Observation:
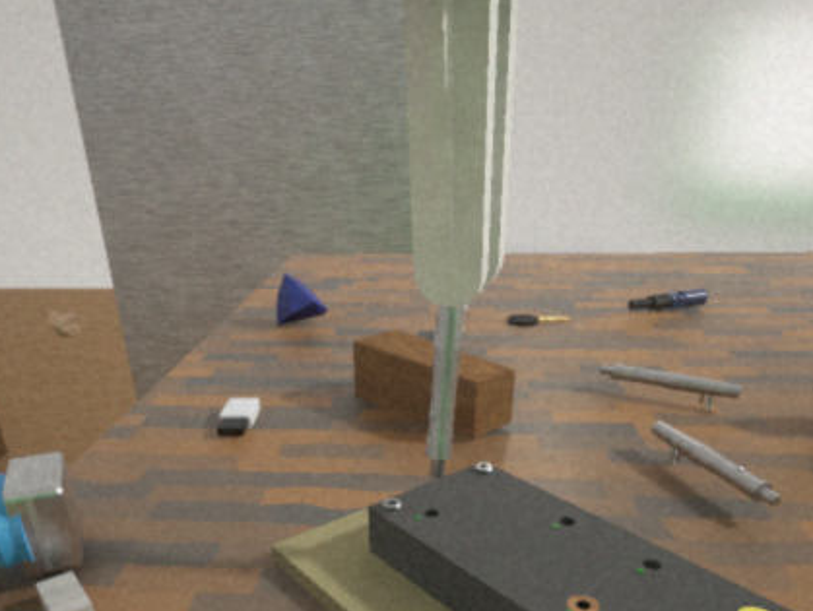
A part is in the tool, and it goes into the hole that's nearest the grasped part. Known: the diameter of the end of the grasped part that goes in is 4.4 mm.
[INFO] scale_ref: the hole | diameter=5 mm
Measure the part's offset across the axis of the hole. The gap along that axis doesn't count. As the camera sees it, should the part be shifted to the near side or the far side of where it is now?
the near side

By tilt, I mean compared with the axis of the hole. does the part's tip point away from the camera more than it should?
no

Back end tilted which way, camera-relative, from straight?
Away from the camera.

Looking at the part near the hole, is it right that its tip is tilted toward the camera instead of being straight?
Yes

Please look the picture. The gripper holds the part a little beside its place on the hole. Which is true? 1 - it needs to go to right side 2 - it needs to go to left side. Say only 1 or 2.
2

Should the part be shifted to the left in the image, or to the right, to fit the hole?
It should be shifted to the left.

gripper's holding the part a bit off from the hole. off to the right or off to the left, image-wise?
to the right

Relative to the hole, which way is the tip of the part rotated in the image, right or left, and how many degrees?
Left, 3 degrees

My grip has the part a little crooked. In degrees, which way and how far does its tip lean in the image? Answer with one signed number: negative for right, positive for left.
3°
